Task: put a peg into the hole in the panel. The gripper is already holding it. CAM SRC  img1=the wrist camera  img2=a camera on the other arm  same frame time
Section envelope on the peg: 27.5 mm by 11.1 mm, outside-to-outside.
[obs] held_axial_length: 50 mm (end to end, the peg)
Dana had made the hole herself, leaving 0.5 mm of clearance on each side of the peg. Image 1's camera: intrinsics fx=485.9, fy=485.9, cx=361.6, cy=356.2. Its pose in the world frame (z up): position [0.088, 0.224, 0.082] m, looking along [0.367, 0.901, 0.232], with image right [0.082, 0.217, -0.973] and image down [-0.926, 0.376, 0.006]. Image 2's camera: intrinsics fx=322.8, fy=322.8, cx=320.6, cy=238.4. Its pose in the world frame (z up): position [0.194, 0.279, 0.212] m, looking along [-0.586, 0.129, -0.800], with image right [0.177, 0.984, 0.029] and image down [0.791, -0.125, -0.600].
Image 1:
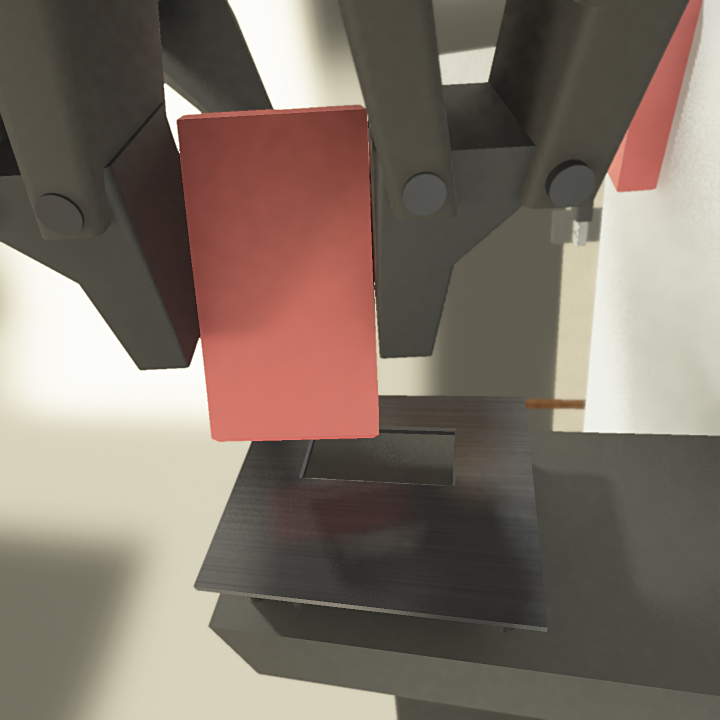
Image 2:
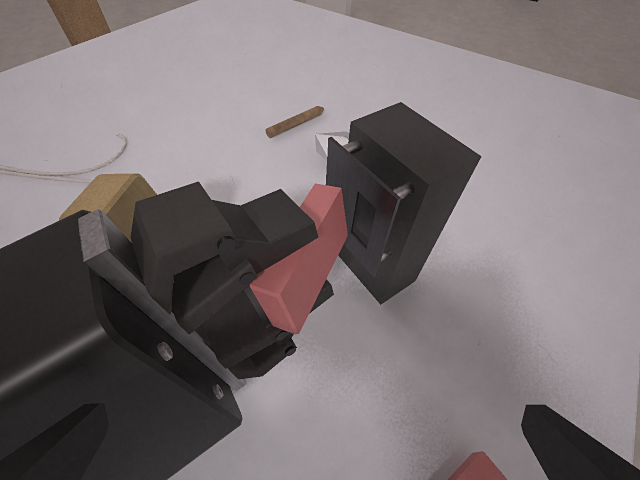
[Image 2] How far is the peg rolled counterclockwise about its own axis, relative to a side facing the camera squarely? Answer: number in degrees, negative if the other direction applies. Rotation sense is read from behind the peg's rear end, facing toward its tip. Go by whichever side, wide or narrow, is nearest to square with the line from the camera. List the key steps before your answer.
Across its tip, its midline runs from (323, 207) to (343, 211)
Square to the camera, that would run from (323, 204) to (343, 215)
So it's rolled about 27° counterclockwise
Final answer: 27

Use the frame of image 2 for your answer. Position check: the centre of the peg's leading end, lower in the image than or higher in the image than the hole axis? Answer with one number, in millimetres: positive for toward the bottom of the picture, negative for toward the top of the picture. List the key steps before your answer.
Tip at (333, 209), hole at (361, 221)
Gap along the axis ≈ 13.0 mm
Pushed straight in, it lands at (357, 197)
Its miss has a component of 23.5 px toward the top of the picture
Scale that way ≈ 2.27 px/mm
Offset = 23.5 / 2.27 = 10.4 mm
Final answer: -10.4

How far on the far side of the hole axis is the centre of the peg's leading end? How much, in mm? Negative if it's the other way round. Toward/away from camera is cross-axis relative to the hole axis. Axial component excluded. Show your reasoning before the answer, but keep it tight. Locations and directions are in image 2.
Image 2: tip at (333, 209), hole at (361, 221)
Image 1: tip at (300, 429), hole at (378, 452)
Let g be the gap along the axis, d the offset away from image 2's camera, and s the offset downward in image 2
s ≈ -10.4 mm
In image 2 it looks 7.8 mm out along the axis: 0.88 g + 0.48 d + 0.02 s = 7.8
In image 1 it looks 6.9 mm out along the axis: 0.6 g - 0.63 d + 0.5 s = 6.9
Solving: g = 12.9 mm, d = -6.9 mm
Final answer: -6.9

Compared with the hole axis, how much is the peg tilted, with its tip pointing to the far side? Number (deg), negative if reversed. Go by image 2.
18

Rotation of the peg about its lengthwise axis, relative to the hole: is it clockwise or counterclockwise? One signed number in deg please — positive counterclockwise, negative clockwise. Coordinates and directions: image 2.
11

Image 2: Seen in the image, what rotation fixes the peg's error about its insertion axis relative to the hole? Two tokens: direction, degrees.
clockwise 11
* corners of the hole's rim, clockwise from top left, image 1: (316, 426), (454, 430), (452, 484), (301, 476)
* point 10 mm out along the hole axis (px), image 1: (371, 419)
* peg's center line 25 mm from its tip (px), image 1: (289, 285)
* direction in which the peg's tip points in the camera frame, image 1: [0.04, 0.98, 0.20]
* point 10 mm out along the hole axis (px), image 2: (343, 231)
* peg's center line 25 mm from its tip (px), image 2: (307, 255)
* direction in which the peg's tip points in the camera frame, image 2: [0.41, -0.73, 0.55]
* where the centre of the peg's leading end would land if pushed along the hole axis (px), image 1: (317, 472)

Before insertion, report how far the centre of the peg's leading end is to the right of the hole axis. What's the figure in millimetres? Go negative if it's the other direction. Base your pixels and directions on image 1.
-12.5

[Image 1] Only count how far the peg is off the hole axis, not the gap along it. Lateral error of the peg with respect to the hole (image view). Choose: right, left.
Left
